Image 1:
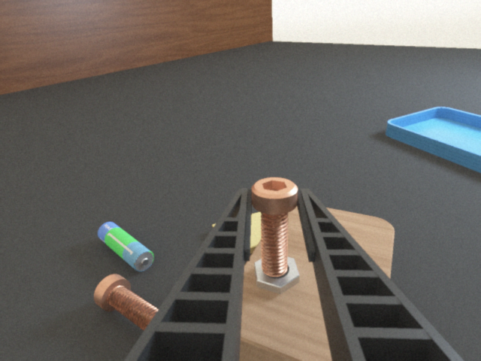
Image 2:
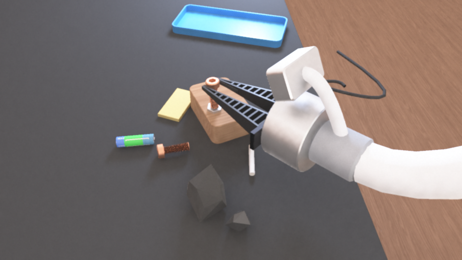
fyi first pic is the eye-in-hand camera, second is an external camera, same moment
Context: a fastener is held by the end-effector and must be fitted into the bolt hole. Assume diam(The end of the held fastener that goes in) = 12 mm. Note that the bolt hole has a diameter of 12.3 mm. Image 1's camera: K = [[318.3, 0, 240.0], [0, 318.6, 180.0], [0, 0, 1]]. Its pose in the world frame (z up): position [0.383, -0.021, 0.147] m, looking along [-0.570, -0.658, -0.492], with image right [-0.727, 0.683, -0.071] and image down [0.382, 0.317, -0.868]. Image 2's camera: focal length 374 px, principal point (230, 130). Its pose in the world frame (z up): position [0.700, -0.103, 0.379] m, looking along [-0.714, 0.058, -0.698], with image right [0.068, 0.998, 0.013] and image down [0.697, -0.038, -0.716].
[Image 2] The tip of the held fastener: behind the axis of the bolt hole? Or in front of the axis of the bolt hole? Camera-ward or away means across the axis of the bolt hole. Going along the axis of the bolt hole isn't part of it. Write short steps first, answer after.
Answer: Image 2: tip at (214, 106), bolt hole at (214, 106)
Image 1: tip at (274, 268), bolt hole at (276, 268)
Let g be the gap along the axis, d the offset away from image 2's camera, and s the offset to the right in image 2
s ≈ 0.0 mm
In image 2 it looks -0.2 mm out along the axis: 0.76 g + 0.65 d = -0.2
In image 1 it looks -0.8 mm across the axis (right is positive): 0.69 d + 0.73 s = -0.8
Solving: g = 0.7 mm, d = -1.2 mm
Answer: In front

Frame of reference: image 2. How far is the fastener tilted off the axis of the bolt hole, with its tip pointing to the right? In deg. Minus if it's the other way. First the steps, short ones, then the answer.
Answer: Tip at (214, 106)
30 mm back along its center line: (213, 88)
If it were straight, that would be at (214, 89)
The difference has a component of 1.2 px to the left
At about 0.75 px/mm, that's 1.2 / 0.75 = 1.6 mm
Its top leans asin(1.6 / 30) = 3° that way, so its tip points to the right
Answer: 3

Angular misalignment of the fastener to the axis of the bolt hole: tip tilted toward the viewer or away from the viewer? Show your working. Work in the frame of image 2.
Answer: Tip at (214, 106)
30 mm back along its center line: (213, 88)
If it were straight, that would be at (214, 89)
The difference has a component of 1.2 px away from the viewer
At about 0.46 px/mm, that's 1.2 / 0.46 = 2.6 mm
Its top leans asin(2.6 / 30) = 5° that way, so its tip points toward the viewer
Answer: Toward
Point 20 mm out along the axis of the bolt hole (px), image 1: (275, 234)
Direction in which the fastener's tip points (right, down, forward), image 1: [0.04, 0.91, 0.41]
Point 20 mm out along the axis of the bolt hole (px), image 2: (214, 95)
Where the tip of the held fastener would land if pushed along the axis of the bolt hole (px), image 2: (214, 106)
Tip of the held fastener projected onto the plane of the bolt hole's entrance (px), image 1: (274, 269)

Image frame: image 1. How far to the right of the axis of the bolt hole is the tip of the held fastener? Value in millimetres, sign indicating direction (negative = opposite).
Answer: -0.8
